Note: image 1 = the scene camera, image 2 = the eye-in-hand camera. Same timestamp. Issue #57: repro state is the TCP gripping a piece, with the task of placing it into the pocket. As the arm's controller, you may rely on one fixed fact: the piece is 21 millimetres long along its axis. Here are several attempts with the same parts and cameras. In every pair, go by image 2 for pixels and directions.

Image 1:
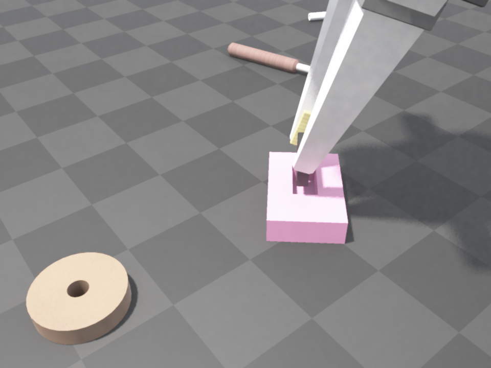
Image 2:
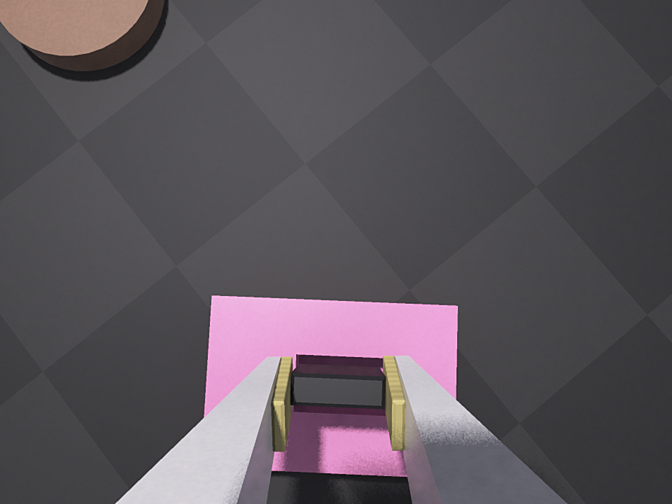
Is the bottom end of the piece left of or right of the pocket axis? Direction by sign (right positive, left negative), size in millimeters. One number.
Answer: -2
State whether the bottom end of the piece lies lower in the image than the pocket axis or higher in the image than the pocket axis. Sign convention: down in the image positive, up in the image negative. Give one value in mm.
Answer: -2
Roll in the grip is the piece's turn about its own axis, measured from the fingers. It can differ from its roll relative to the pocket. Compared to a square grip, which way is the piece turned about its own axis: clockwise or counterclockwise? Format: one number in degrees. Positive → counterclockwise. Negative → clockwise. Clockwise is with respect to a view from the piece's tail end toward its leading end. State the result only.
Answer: -3
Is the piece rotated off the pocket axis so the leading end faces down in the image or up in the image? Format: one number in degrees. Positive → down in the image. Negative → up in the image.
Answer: 0
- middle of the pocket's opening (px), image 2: (348, 385)
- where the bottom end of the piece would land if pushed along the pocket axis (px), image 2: (338, 377)
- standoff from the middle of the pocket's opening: 3 mm

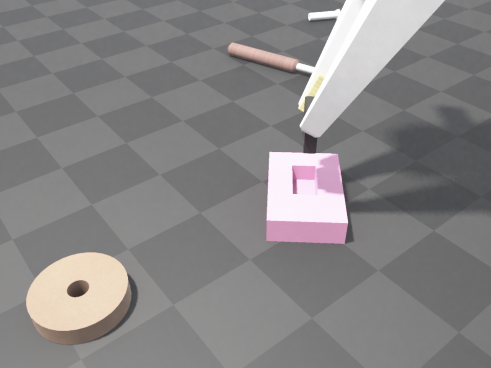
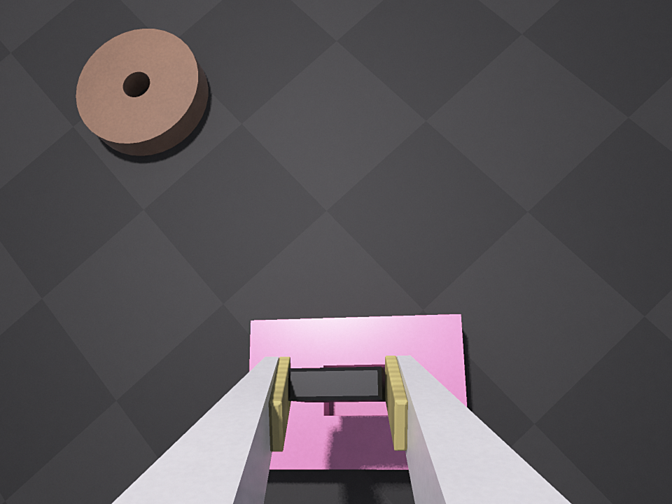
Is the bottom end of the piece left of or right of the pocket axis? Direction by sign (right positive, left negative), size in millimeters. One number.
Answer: -3
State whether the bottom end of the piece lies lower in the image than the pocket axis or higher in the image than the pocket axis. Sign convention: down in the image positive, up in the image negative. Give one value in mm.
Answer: 0
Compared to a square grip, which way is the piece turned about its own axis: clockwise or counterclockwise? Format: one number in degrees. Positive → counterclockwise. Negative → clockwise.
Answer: 0
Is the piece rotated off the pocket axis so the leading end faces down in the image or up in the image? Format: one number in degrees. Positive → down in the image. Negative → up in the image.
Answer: 0
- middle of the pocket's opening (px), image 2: (370, 389)
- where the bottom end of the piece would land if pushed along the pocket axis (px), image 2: (358, 391)
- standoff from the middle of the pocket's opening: 23 mm
